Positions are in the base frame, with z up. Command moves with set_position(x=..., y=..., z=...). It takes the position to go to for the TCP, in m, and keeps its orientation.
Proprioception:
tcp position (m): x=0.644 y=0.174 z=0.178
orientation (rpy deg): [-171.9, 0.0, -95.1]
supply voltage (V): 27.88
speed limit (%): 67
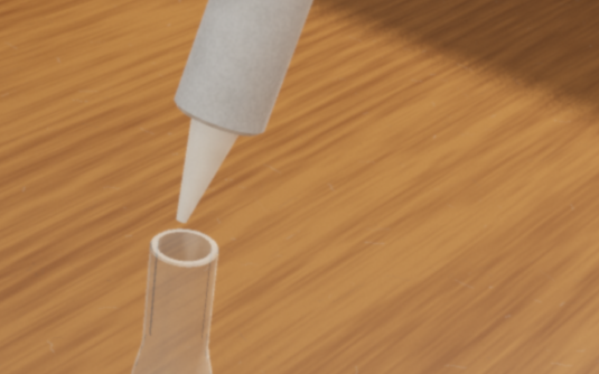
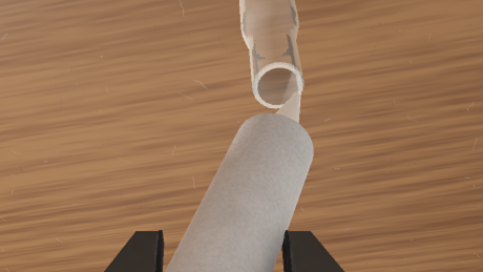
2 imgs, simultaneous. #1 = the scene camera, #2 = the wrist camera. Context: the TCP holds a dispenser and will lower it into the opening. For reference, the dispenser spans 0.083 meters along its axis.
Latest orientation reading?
[-171.9, 0.0, -95.1]

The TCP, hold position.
set_position(x=0.644, y=0.174, z=0.178)

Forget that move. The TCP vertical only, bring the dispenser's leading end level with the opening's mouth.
set_position(x=0.644, y=0.174, z=0.169)
